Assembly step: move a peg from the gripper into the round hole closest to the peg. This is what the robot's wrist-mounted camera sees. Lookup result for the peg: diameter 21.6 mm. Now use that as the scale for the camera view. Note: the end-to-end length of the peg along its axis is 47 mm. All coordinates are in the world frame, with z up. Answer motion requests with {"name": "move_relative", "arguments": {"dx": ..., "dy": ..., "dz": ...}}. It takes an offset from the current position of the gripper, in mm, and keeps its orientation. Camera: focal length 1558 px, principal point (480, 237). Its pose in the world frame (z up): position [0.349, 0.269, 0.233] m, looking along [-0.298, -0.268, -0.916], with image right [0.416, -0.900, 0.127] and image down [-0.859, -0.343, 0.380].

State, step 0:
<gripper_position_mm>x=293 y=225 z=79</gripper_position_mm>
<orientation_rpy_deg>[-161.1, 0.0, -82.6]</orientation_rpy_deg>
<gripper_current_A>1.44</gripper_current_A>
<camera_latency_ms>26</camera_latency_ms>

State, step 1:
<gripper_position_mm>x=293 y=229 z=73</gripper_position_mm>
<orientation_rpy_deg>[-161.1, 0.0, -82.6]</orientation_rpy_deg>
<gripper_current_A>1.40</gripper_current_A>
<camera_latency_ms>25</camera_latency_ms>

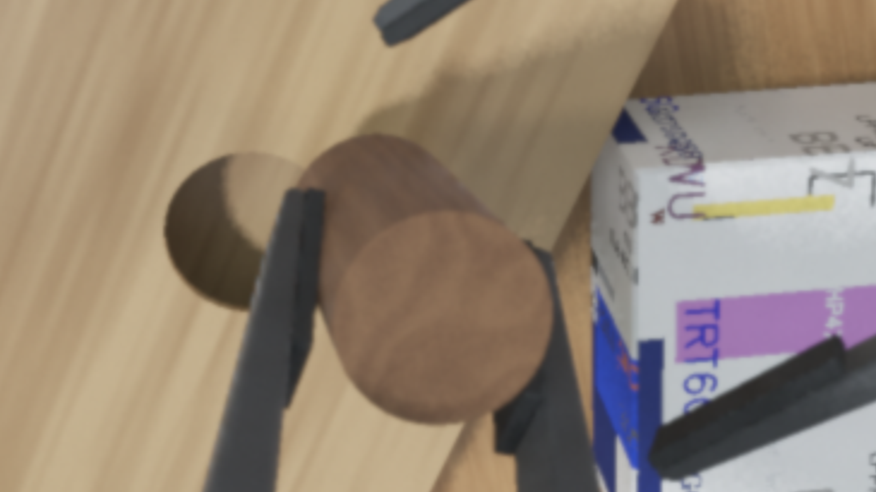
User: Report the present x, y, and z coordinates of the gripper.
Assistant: x=293 y=229 z=73
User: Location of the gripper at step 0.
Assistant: x=293 y=225 z=79
